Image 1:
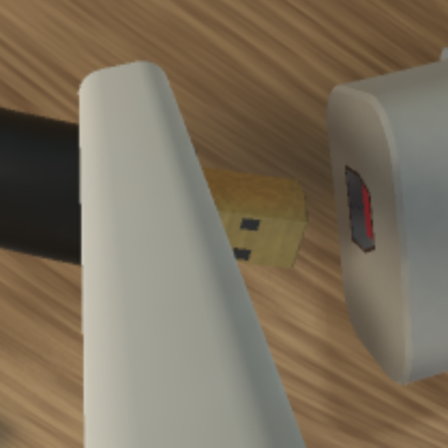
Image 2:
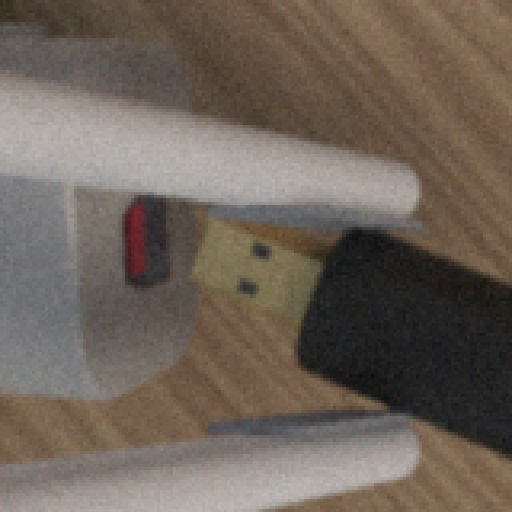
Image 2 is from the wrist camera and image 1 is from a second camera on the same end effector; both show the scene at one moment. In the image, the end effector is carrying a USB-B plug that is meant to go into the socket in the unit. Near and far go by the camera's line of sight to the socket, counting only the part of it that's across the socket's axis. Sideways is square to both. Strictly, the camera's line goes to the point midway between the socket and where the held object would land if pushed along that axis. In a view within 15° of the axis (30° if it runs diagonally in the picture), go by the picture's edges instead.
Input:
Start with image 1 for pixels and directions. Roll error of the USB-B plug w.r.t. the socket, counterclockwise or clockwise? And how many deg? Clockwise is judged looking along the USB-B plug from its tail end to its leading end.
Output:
14 degrees clockwise
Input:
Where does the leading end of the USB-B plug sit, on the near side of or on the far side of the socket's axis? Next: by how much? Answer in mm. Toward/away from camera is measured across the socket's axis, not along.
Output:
0.7 mm to the near side
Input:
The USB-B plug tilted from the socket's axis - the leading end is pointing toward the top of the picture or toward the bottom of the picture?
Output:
down
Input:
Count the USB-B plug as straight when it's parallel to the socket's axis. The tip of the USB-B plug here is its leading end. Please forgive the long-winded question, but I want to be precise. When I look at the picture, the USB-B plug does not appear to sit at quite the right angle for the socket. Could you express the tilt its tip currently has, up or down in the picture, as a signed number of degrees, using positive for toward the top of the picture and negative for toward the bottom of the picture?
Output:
-18°
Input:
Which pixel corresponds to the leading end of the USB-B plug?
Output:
(295,228)
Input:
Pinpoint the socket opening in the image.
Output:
(360,211)
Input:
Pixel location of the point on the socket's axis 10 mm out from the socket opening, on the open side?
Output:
(268,232)
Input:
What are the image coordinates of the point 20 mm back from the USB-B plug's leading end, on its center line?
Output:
(105,200)
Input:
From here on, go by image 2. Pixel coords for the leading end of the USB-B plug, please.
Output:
(212,246)
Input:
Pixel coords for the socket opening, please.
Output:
(145,240)
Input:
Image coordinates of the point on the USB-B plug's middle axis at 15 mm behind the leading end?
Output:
(359,308)
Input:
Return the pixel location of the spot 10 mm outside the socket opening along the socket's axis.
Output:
(243,247)
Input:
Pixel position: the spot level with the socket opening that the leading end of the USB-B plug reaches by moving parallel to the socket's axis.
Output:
(141,241)
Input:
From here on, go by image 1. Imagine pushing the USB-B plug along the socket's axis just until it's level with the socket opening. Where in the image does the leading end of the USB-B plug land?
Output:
(362,213)
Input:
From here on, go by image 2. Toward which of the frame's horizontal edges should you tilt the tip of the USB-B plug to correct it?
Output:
Toward the bottom edge
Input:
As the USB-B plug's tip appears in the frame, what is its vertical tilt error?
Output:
Tip tilted up
